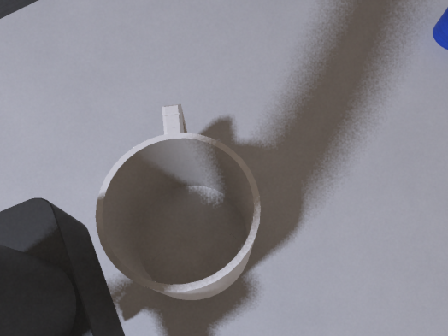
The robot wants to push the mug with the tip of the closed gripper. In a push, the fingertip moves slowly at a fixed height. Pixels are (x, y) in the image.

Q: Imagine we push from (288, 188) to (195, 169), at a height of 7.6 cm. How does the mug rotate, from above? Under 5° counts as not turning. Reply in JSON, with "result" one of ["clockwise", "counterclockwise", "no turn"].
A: {"result": "counterclockwise"}
